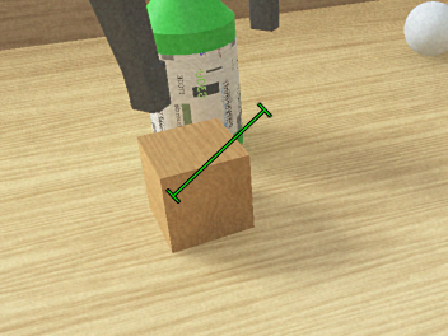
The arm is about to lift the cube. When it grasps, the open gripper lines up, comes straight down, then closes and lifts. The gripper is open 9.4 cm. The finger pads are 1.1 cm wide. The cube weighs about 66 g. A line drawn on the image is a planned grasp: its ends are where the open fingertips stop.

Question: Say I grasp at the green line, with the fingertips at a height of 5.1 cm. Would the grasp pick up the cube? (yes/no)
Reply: no
